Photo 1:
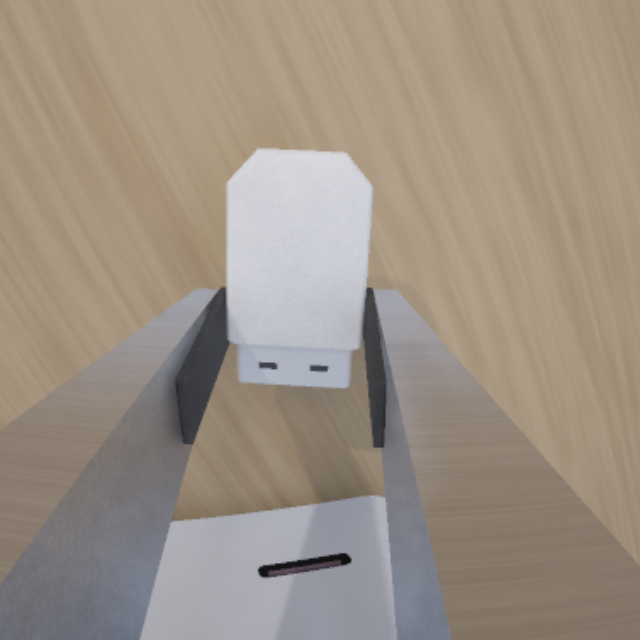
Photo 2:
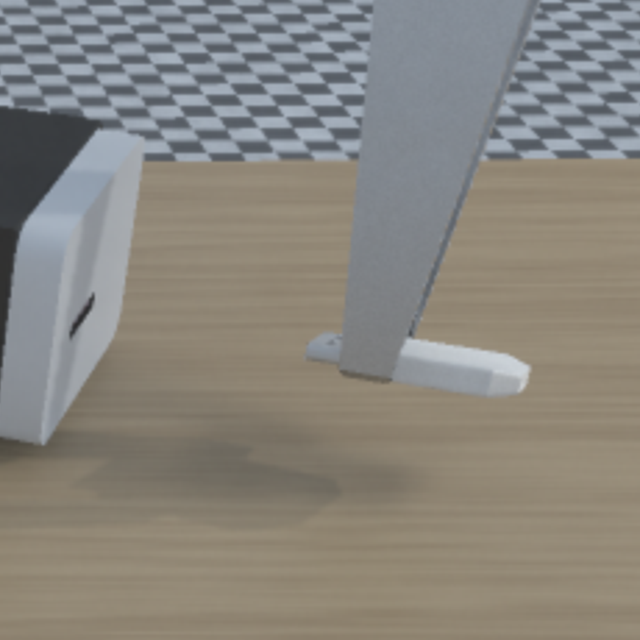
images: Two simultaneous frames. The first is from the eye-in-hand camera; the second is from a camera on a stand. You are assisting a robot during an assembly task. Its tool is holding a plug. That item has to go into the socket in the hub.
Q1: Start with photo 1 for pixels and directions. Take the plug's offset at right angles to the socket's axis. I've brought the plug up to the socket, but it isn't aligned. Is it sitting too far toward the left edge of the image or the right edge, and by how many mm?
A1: The left edge, 1.2 mm
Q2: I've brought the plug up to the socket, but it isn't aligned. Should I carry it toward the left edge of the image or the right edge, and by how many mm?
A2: The right edge, 1.2 mm
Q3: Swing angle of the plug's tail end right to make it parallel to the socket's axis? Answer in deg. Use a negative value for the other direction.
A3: -3
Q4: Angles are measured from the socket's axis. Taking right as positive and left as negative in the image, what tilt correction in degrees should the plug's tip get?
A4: 3°
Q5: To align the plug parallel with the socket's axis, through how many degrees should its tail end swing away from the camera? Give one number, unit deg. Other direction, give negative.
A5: 1
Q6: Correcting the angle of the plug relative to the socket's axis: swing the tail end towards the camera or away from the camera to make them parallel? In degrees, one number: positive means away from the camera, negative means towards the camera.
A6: 1
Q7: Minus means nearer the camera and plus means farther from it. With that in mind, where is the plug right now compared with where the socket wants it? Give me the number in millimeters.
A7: -1.9 mm
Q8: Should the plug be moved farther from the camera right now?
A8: Yes
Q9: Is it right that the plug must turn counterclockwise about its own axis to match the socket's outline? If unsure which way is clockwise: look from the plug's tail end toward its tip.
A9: yes
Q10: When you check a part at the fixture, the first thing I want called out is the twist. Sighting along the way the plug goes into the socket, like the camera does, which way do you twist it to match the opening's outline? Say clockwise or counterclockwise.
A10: counterclockwise
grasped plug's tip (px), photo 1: [293, 381]
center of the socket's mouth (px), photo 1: [305, 565]
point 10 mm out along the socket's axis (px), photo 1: [304, 537]
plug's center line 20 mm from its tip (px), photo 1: [296, 292]
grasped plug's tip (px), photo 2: [314, 345]
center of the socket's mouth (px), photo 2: [82, 315]
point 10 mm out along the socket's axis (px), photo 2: [122, 322]
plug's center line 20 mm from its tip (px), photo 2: [400, 359]
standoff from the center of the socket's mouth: 0.0557 m
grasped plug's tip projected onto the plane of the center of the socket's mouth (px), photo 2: [84, 307]
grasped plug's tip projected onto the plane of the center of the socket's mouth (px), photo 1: [300, 570]
